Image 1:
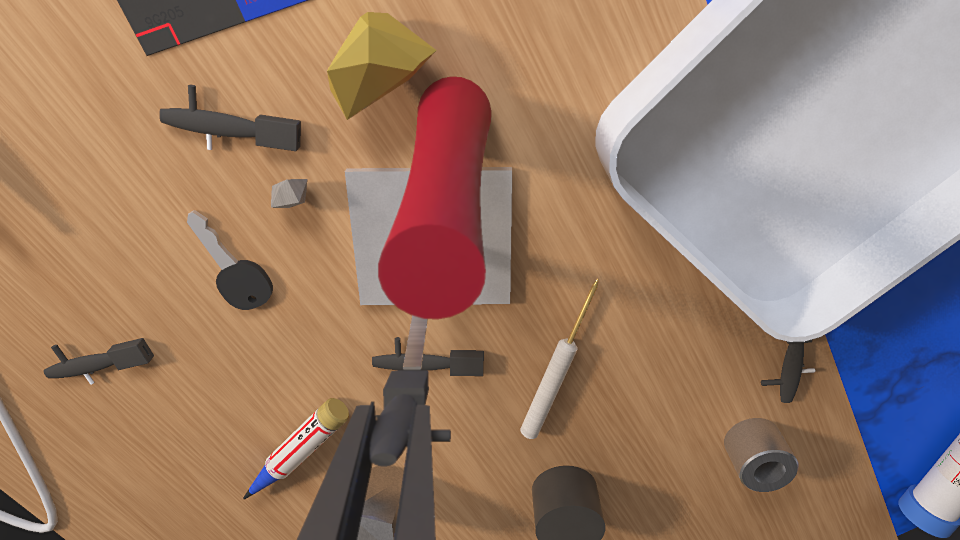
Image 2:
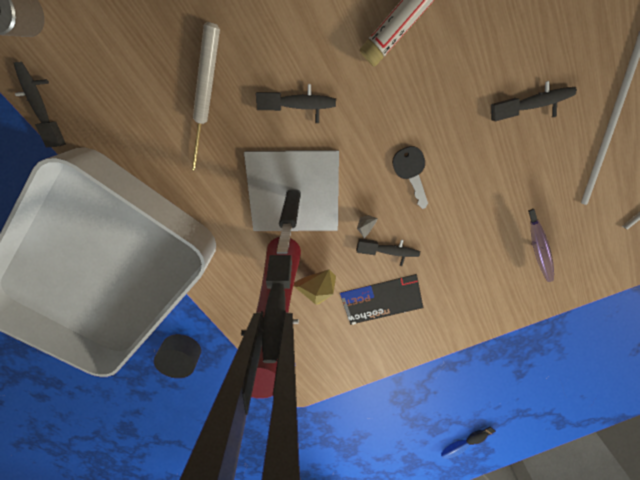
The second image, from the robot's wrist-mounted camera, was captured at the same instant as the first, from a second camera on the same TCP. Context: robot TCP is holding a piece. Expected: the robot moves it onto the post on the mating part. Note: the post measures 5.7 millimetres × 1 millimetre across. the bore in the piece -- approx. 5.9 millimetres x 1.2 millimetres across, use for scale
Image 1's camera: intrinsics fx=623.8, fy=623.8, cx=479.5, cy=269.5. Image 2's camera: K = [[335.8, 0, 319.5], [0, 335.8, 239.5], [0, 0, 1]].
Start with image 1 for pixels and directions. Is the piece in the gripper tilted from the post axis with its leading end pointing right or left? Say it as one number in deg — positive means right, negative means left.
3

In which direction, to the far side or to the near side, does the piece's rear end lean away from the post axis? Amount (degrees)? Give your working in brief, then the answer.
Leading end at (410,381)
50 mm back along its center line: (386,450)
If it were straight, that would be at (388,515)
The difference has a component of 53.8 px to the near side
At about 3.12 px/mm, that's 53.8 / 3.12 = 17.2 mm
Its rear end leans asin(17.2 / 50) = 20° that way, so its leading end points to the far side
So: 20° to the near side

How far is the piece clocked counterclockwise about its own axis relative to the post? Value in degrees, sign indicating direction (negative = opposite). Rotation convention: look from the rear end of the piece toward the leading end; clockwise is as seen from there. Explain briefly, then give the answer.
Across its leading end, its midline runs from (391,381) to (428,381)
Matched to the post, that would run from (391,381) to (428,380)
So it's rolled about 1° clockwise
So: -1

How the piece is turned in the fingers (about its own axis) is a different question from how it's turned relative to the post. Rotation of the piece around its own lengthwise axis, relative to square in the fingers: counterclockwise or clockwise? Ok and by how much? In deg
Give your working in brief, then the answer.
Across its leading end, its midline runs from (391,381) to (428,381)
Square in the fingers, that would run from (391,381) to (428,381)
So it's rolled about 0°
So: 0°
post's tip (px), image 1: (412,368)
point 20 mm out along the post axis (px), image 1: (405,410)
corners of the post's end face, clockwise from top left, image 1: (402,366), (421,366), (421,369), (403,369)
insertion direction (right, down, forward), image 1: [0.00, -0.47, 0.88]
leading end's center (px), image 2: (280,258)
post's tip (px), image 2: (282,252)
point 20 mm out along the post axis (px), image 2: (277,273)
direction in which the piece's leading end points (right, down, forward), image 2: [0.01, -0.75, 0.66]
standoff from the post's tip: 6.4 mm
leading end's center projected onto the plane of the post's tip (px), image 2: (282,252)
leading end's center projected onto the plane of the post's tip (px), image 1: (412,368)
